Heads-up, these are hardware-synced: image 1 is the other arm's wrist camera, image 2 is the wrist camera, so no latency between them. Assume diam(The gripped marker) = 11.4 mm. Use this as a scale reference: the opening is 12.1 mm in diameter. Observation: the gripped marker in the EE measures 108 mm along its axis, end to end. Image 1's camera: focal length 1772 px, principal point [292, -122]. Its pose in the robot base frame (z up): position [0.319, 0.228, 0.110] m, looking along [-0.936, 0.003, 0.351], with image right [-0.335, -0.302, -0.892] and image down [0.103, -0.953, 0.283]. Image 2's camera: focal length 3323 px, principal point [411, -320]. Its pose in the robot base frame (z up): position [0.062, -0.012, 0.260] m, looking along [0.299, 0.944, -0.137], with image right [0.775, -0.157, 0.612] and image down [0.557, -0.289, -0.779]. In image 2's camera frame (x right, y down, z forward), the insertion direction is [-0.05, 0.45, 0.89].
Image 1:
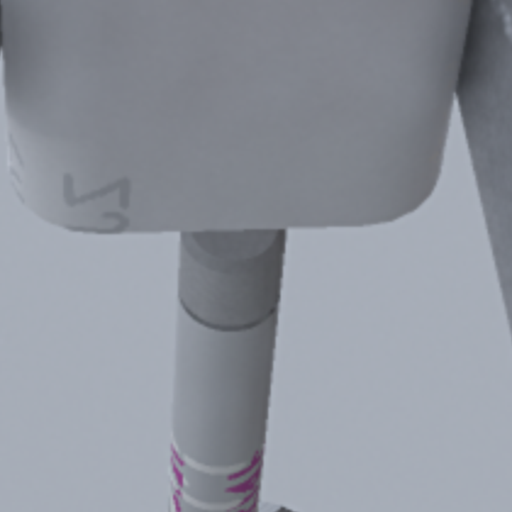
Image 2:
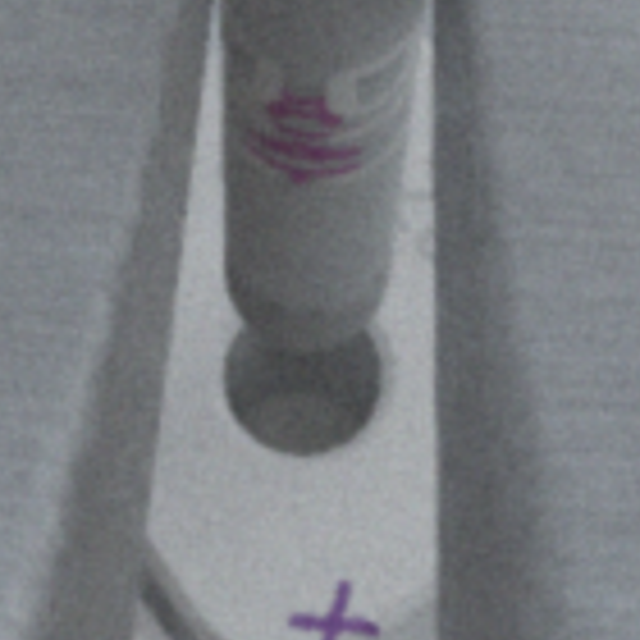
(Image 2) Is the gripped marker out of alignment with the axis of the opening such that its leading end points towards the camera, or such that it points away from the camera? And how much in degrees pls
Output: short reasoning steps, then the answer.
If it were straight, the gripped marker would be seen about 17° from end-on
It's seen about 17° from end-on
Its back end leans 17 - 17 = 0°
Final answer: 0°
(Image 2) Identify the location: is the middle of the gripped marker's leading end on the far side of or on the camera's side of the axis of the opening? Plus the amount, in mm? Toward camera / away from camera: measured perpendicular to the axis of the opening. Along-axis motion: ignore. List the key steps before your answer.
Image 2: leading end at [306, 274], opening at [303, 372]
Image 1: leading end at [233, 225], opening at [250, 85]
Let g be the gap along the axis, d the offset away from image 2's camera, and s the offset to the right in image 2
s ≈ -0.1 mm
In image 2 it looks 6.7 mm out along the axis: 0.26 g + 0.96 d = 6.7
In image 1 it looks 14.9 mm out along the axis: 0.7 g - 0.5 d + 0.51 s = 14.9
Solving: g = 22.1 mm, d = 1.0 mm
Final answer: Far side, 1.0 mm
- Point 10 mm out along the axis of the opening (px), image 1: [244, 154]
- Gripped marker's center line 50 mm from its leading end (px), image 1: [214, 488]
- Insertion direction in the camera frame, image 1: [0.07, -0.78, -0.63]
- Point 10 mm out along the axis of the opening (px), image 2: [305, 335]
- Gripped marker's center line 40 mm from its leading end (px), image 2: [318, 73]
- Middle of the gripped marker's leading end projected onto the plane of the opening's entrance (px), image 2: [301, 360]
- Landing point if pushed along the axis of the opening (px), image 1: [245, 79]
